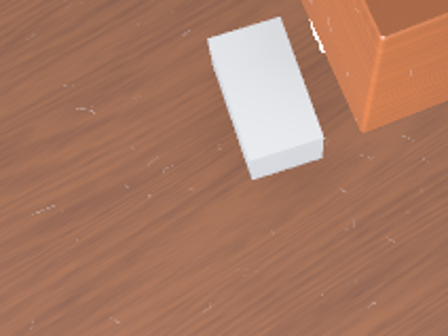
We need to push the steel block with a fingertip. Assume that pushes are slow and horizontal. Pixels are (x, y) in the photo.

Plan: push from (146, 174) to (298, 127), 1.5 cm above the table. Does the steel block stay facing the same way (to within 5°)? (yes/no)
no
